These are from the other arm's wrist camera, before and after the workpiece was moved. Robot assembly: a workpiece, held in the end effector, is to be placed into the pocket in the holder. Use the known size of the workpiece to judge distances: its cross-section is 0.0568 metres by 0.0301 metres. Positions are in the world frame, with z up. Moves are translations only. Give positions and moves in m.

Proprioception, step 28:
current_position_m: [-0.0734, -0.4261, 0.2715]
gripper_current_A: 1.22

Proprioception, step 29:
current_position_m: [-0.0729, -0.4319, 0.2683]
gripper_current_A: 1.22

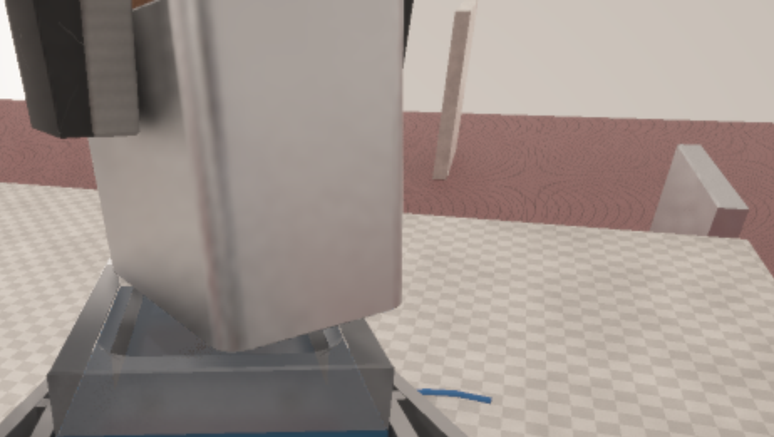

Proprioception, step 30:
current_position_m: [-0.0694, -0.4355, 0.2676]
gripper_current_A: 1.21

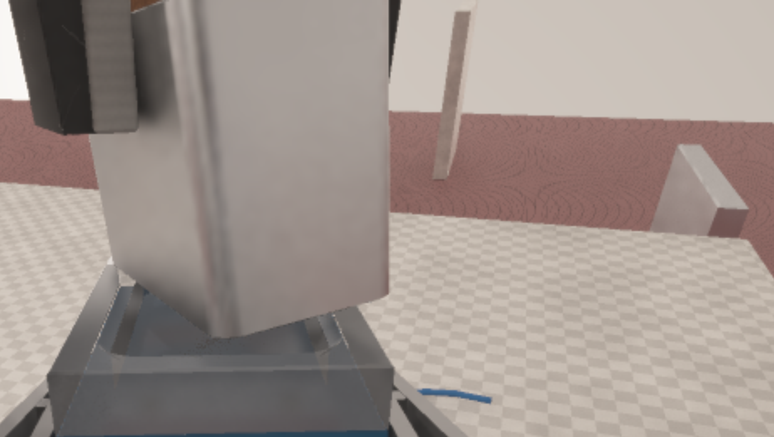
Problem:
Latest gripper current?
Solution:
1.21 A
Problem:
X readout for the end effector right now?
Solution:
-0.0694 m
